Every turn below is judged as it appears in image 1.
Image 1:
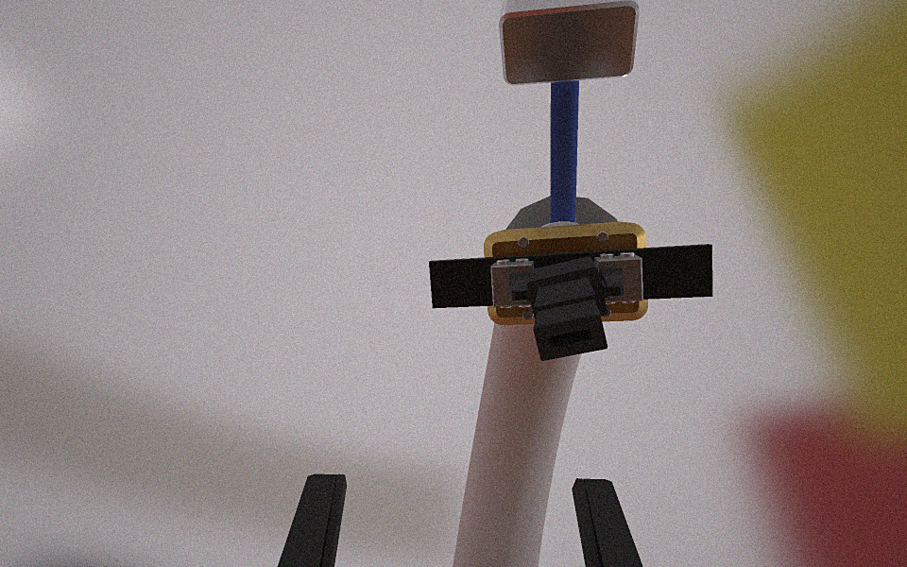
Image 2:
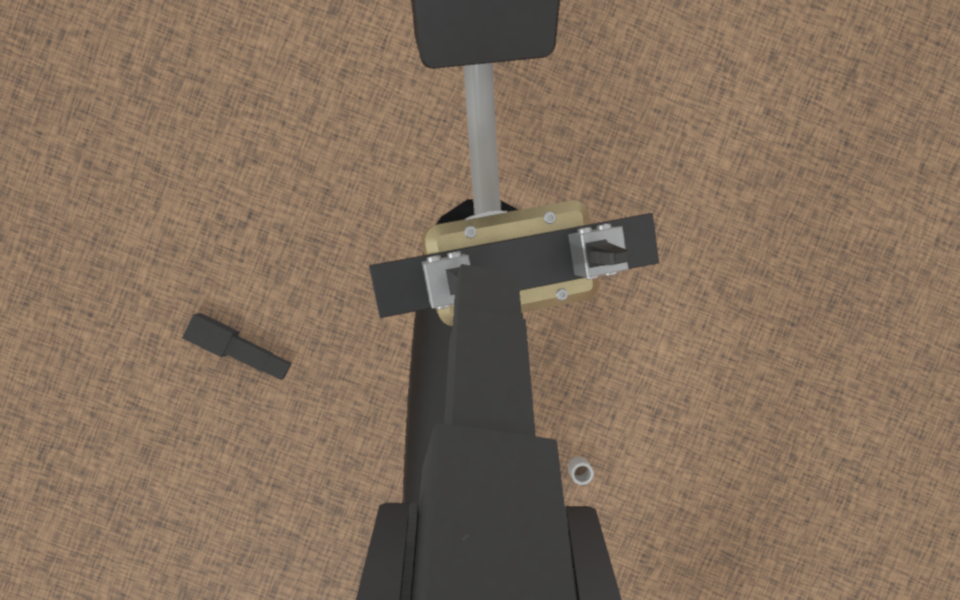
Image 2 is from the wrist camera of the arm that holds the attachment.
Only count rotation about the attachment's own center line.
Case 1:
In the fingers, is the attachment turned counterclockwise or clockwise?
counterclockwise
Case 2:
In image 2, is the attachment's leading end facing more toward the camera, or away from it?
away
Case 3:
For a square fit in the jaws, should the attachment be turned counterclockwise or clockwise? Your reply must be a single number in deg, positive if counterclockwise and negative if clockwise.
-10
